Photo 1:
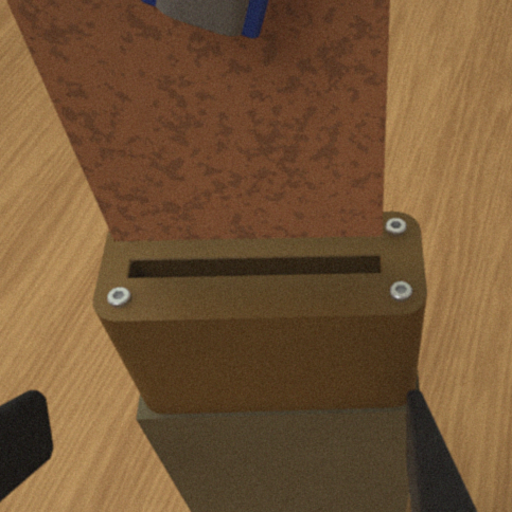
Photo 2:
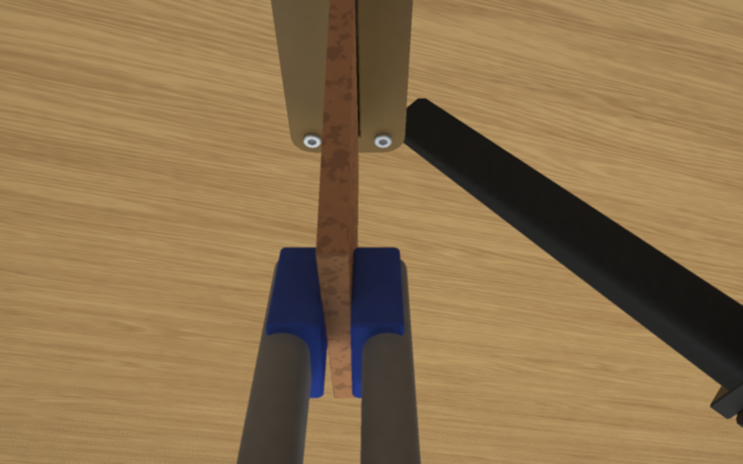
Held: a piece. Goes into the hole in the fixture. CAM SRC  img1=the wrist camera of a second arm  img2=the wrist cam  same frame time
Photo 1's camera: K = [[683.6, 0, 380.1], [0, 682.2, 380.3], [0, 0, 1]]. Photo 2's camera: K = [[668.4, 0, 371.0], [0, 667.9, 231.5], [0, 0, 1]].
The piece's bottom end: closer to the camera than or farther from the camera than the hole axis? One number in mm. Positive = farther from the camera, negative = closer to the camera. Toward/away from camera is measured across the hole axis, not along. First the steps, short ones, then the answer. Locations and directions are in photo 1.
Photo 1: leading end at (250, 231), hole at (256, 265)
Photo 2: leading end at (346, 87), hole at (347, 55)
Let g be the gap along the axis, d the offset away from photo 1's camera, and s the offset to the right in photo 1
s ≈ 0.2 mm
In photo 1 it looks 6.8 mm out along the axis: 0.67 g + 0.75 d = 6.8
In photo 2 it looks 0.0 mm across the axis (right is positive): -0.97 d - 0.24 s = 0.0
Solving: g = 10.2 mm, d = 0.0 mm
Answer: 0.0
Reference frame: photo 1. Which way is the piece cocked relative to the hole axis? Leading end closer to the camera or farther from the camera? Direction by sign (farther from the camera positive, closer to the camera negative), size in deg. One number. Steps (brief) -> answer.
If it were straight, the piece would be seen about 45° from end-on
It's seen about 45° from end-on
Its tail end leans 45 - 45 = 0°
Answer: 0
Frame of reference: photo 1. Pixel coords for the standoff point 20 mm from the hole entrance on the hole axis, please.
(241, 193)
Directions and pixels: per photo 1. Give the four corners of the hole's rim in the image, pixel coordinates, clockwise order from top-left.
(130, 259), (380, 254), (381, 272), (127, 277)
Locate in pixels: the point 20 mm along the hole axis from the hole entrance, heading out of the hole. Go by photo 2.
(345, 120)
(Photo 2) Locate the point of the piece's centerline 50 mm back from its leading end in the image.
(341, 293)
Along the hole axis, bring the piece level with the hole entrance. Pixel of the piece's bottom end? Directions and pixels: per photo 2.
(347, 54)
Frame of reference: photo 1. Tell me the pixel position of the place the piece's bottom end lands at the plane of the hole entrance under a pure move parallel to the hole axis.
(256, 265)
